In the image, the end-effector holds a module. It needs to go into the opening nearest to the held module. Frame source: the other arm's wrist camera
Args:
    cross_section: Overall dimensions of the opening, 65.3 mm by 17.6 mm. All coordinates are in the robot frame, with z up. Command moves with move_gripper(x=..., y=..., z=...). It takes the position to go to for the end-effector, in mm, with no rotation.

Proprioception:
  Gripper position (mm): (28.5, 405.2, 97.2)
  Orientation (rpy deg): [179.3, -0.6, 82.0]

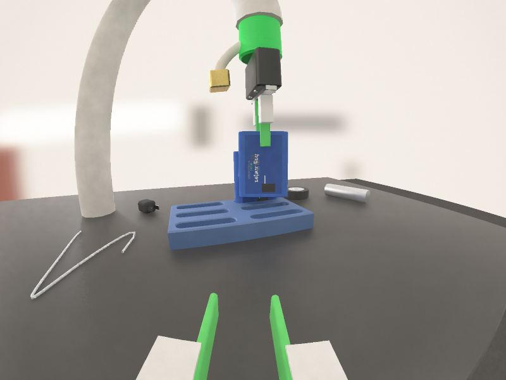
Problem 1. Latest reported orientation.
[179.3, -0.6, 82.0]
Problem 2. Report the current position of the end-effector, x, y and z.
(28.5, 405.2, 97.2)
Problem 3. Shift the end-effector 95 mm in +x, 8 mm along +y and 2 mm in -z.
move_gripper(x=123.5, y=413.2, z=95.2)
